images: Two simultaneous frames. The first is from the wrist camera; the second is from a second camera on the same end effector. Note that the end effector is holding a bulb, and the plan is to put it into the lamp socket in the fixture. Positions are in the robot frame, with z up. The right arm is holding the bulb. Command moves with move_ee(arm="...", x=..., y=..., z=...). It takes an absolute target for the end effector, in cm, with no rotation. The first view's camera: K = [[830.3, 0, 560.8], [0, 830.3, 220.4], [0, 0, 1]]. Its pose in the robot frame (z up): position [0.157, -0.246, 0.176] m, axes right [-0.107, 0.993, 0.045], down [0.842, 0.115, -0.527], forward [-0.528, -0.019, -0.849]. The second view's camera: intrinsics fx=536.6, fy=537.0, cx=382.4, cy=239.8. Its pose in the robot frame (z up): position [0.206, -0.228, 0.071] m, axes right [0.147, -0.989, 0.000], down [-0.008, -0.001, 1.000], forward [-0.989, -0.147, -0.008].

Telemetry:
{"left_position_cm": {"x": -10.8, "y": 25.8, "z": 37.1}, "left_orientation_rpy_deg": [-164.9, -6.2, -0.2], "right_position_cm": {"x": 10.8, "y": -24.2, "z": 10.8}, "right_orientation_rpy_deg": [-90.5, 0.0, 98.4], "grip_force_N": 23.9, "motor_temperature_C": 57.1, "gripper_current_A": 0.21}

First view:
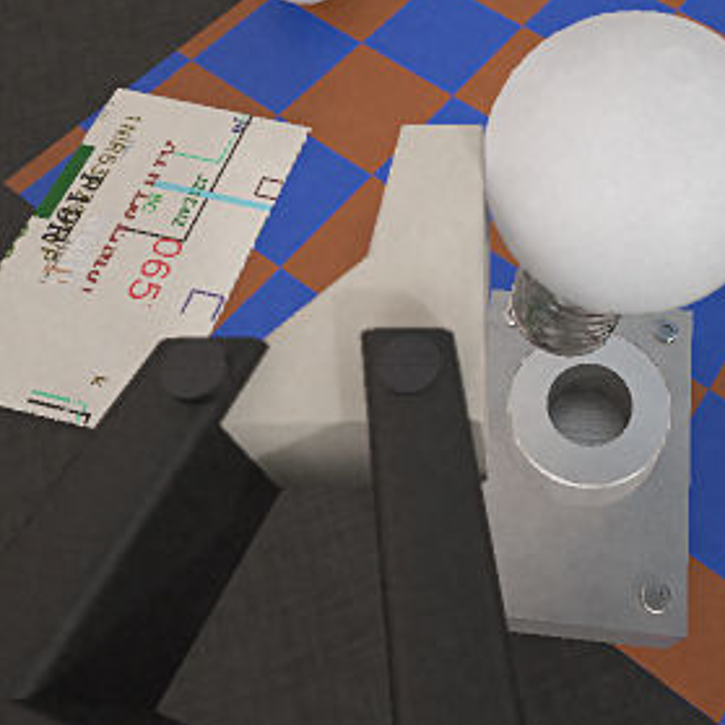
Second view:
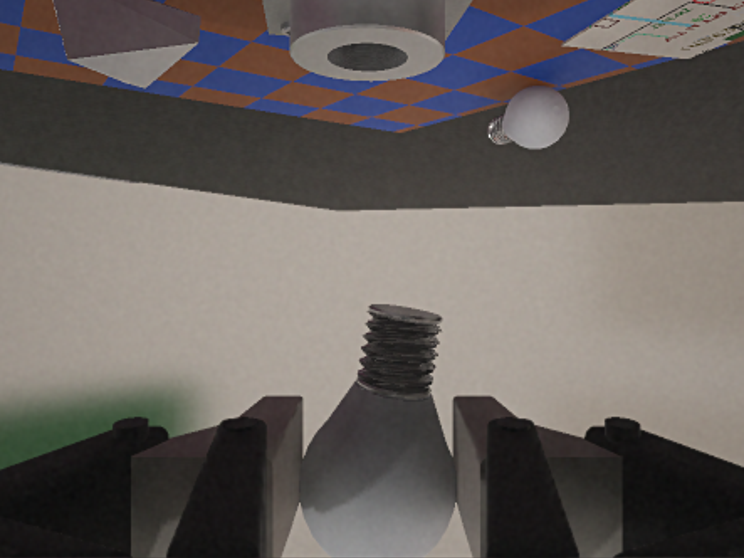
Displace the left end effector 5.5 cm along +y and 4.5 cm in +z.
move_ee(arm="left", x=-10.8, y=31.3, z=41.6)

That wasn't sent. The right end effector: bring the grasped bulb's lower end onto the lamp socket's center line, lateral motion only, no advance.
move_ee(arm="right", x=10.3, y=-23.6, z=10.8)
